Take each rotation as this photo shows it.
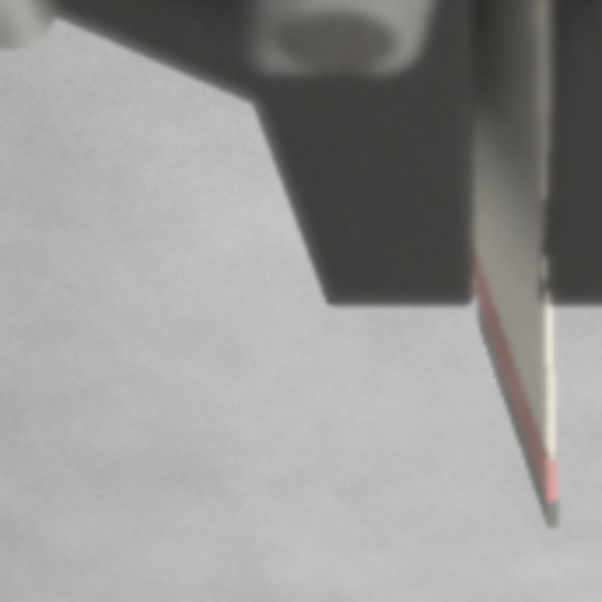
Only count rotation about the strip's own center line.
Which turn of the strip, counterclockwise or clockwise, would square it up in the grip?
clockwise

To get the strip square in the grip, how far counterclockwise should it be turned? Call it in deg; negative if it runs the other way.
-17
